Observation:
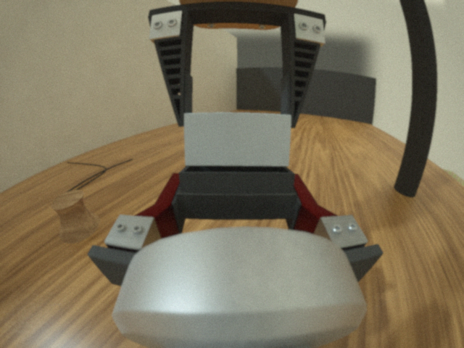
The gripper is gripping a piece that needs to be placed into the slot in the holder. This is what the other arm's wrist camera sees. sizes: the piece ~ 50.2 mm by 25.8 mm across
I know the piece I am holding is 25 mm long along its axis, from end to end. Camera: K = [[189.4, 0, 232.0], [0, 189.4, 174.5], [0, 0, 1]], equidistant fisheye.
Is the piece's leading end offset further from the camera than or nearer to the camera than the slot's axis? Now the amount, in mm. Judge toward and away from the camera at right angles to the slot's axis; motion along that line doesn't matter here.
Unclear from this view: probably between 2.0 mm nearer and 9.0 mm further. A closer look or another angle would help.
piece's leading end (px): (236, 161)
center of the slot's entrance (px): (236, 165)
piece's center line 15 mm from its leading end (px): (237, 133)
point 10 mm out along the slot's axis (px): (236, 147)
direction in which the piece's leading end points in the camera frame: [-0.01, 0.97, 0.26]
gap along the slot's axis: 2.7 mm
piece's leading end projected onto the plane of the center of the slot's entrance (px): (236, 165)
